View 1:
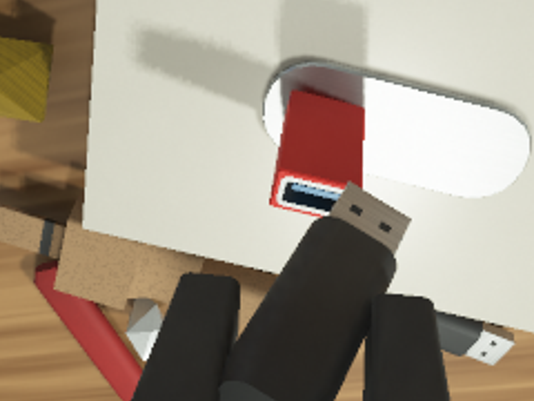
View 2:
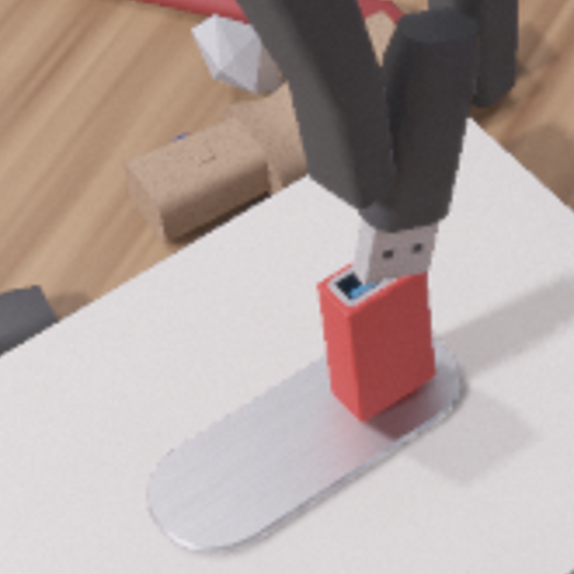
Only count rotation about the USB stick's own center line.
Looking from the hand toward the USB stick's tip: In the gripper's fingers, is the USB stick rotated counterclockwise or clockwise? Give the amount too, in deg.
clockwise, 19°
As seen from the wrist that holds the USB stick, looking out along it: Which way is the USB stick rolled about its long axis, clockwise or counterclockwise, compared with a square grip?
clockwise
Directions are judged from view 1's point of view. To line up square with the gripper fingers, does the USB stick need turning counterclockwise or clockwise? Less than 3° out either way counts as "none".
counterclockwise
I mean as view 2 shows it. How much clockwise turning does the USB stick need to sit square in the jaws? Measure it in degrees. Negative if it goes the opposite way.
-19
